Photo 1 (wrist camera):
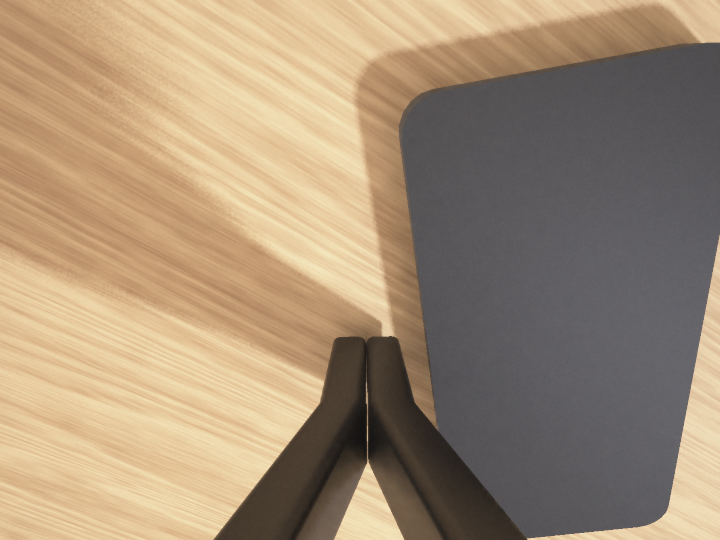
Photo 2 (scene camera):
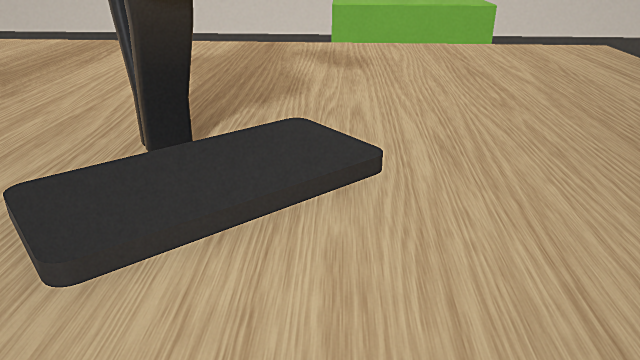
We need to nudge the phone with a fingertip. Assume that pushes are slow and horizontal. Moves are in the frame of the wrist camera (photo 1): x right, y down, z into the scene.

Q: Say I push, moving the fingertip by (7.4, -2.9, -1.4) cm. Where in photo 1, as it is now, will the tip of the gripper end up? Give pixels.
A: (640, 273)

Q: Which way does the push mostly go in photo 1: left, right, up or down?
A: right

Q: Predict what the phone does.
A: It slides, and turns clockwise by about 30° (seen from above).
